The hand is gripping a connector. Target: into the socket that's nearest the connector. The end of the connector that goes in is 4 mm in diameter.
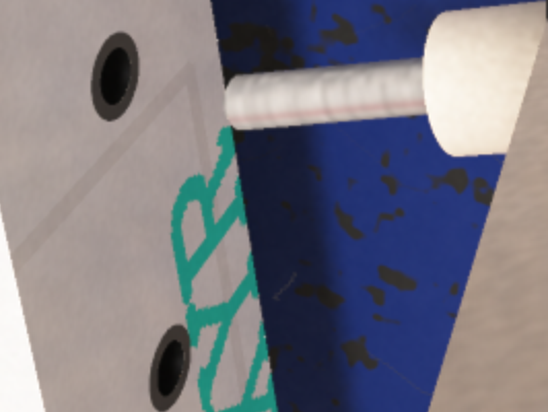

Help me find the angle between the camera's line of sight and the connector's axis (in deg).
58°
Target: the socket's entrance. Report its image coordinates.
(115, 76)
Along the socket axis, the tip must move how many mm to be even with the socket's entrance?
13 mm
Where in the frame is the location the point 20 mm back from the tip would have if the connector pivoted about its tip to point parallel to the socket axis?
(488, 124)
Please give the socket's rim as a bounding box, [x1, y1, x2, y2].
[99, 47, 130, 105]
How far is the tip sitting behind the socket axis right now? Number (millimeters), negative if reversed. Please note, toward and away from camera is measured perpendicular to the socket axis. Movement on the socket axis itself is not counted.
-4
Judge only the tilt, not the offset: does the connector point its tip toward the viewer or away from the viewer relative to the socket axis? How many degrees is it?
away, 6°
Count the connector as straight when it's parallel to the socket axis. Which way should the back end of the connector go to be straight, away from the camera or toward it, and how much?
Away from the camera, 6 degrees.
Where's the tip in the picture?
(233, 103)
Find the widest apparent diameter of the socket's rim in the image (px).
58 px
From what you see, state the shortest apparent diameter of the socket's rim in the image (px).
30 px
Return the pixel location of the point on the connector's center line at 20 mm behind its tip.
(479, 80)
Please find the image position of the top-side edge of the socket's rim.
(119, 47)
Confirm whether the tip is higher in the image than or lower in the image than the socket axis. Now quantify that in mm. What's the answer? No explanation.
lower, 1 mm
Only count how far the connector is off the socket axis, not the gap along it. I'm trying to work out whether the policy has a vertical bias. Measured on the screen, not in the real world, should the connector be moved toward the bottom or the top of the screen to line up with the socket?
Top
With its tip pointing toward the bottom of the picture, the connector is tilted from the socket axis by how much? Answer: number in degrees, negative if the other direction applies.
8
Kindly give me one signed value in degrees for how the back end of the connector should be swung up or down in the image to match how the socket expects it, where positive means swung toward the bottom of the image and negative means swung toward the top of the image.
+8°
